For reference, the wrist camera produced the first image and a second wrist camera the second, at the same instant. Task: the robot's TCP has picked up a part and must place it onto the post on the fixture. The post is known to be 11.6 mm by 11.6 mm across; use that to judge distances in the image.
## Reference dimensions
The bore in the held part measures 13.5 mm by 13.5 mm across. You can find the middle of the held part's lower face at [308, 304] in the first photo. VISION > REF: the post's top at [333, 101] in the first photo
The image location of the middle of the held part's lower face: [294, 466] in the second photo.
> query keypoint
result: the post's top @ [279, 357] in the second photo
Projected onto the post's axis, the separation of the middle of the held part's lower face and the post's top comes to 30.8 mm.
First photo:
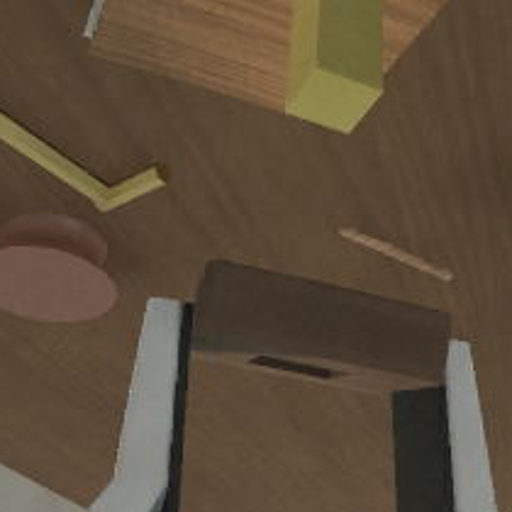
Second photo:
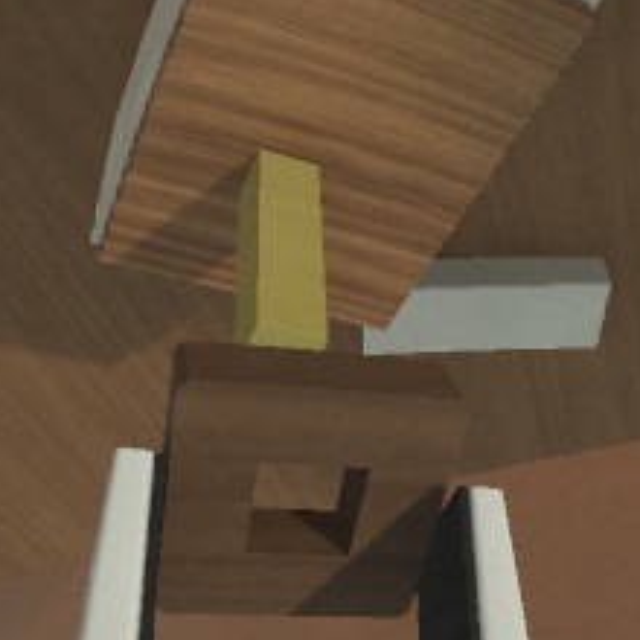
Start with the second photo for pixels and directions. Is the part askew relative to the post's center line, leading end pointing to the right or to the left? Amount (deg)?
Left, 7°
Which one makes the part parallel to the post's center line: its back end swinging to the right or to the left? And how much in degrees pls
Left, 7°
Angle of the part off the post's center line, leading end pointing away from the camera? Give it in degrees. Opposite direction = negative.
19
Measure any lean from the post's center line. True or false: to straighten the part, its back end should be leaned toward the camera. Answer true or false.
false
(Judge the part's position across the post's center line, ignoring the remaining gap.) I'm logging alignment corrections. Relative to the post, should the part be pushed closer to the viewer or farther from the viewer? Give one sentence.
It should be pushed farther from the viewer.
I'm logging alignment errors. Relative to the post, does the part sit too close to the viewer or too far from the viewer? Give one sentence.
It sits too close to the viewer.
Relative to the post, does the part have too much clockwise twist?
No.
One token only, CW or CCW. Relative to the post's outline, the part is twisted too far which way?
CCW
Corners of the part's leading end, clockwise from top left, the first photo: [209, 257], [458, 314], [381, 340], [188, 298]
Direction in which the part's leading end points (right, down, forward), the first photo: [0.18, -0.98, 0.03]
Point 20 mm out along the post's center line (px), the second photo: [281, 456]
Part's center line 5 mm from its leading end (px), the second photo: [300, 488]
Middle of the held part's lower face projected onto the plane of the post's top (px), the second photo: [290, 303]
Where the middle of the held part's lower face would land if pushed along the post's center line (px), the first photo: [316, 148]
